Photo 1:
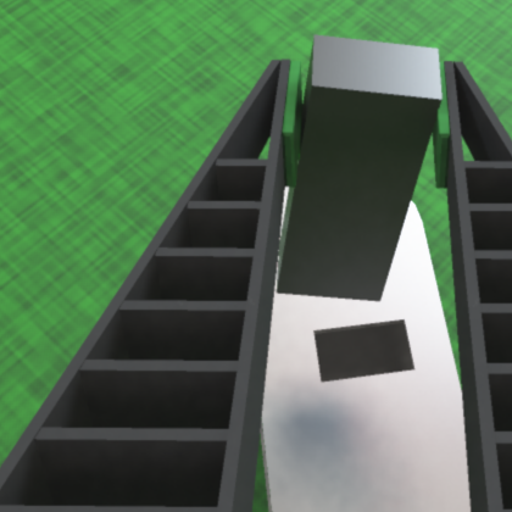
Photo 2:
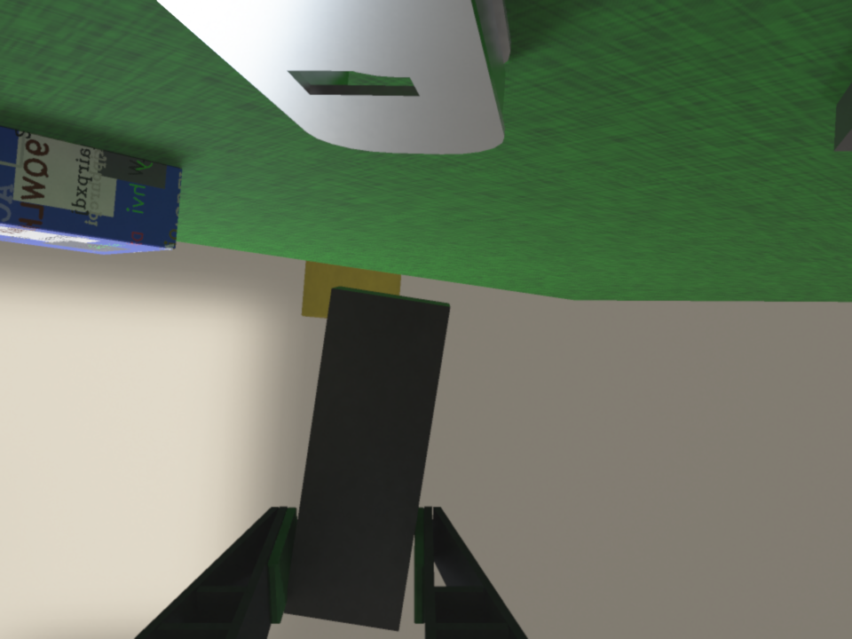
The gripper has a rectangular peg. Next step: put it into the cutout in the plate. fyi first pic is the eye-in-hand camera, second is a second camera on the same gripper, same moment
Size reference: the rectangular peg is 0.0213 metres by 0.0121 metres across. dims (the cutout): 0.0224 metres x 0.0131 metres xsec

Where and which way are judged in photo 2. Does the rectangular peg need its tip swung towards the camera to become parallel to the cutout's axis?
no
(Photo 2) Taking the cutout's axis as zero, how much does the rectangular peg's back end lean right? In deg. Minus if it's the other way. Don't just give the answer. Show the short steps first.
Tip at (392, 295)
50 mm back along its center line: (352, 556)
If it were straight, that would be at (372, 568)
The difference has a component of 19.5 px left
At about 5.38 px/mm, that's 19.5 / 5.38 = 3.6 mm
Its back end leans asin(3.6 / 50) = 4° that way, so its tip points right
Answer: -4
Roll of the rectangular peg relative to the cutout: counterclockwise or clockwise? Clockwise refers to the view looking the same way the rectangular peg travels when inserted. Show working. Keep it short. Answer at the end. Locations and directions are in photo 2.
Across its tip, its midline runs from (335, 287) to (449, 304)
Matched to the cutout, that would run from (338, 286) to (449, 305)
So it's rolled about 10° clockwise
Answer: clockwise
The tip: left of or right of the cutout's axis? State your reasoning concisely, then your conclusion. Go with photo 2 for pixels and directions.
Tip at (392, 295), cutout at (355, 83)
Gap along the axis ≈ 39.4 mm
Pushed straight in, it lands at (408, 85)
Its miss has a component of 53.5 px right
Scale that way ≈ 5.36 px/mm
Offset = 53.5 / 5.36 = 10.0 mm
Answer: right
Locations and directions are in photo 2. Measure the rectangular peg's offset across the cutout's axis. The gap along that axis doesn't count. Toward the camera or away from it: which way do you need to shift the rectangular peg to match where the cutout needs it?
Away
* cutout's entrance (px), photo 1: (363, 349)
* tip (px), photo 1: (329, 272)
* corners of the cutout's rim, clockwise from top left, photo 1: (313, 330), (404, 319), (415, 369), (321, 382)
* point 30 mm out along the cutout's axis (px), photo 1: (374, 291)
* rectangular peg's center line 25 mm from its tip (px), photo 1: (346, 197)
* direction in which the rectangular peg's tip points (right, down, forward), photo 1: [-0.16, 0.69, 0.71]
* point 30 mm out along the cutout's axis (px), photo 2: (342, 242)
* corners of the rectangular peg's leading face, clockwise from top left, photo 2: (331, 288), (339, 286), (449, 303), (450, 306)
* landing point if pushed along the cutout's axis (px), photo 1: (321, 352)
